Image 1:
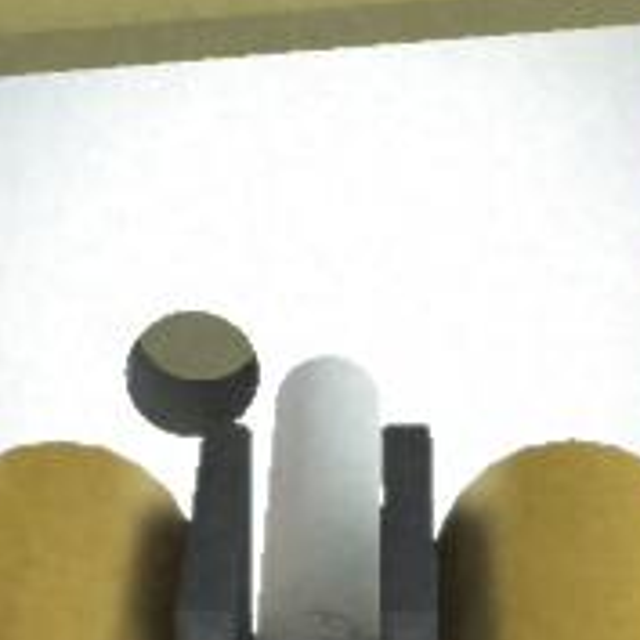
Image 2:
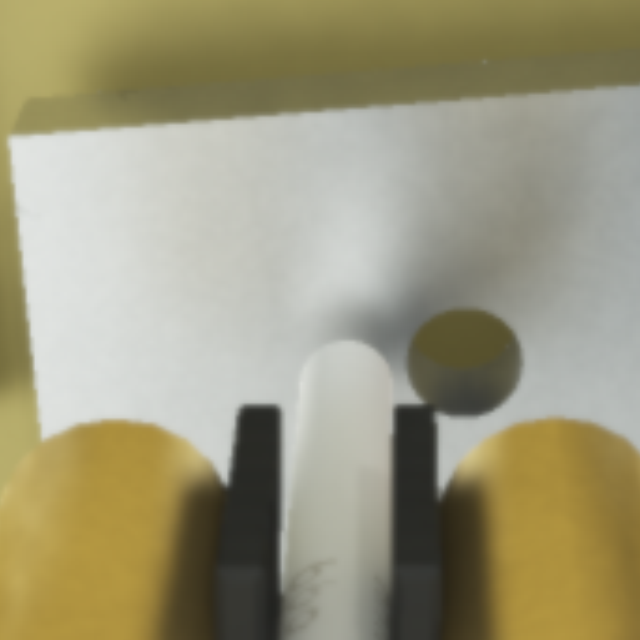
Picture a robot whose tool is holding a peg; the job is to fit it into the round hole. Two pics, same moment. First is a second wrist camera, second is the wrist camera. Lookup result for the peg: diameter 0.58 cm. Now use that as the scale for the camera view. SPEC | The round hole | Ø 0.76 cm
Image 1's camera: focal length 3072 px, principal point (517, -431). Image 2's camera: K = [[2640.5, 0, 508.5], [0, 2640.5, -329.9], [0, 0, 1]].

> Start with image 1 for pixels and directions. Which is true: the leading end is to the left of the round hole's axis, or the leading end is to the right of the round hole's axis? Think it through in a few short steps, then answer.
Leading end at (327, 404), round hole at (192, 374)
Gap along the axis ≈ 3.5 mm
Pushed straight in, it lands at (329, 377)
Its miss has a component of 136.5 px to the right
Scale that way ≈ 18.1 px/mm
Offset = 136.5 / 18.1 = 7.5 mm
So: right
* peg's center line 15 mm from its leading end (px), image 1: (321, 535)
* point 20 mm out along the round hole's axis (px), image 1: (166, 547)
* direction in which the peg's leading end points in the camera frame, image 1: [-0.04, -0.16, 0.99]
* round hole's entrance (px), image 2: (464, 363)
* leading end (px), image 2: (346, 384)
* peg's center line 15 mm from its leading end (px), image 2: (341, 496)
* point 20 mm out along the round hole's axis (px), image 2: (473, 511)
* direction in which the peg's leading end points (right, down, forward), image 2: [-0.04, -0.16, 0.99]
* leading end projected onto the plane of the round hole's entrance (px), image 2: (347, 360)
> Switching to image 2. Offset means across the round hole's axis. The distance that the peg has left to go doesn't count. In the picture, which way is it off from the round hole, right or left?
left
